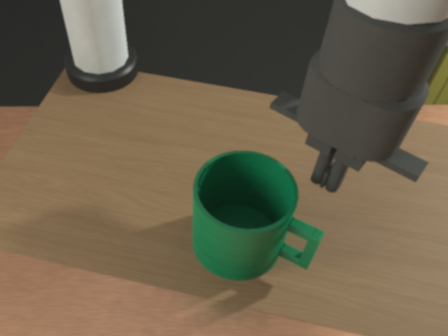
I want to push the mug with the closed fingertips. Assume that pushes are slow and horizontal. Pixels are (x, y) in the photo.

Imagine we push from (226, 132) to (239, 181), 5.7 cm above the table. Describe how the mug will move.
It slides along with almost no turn.
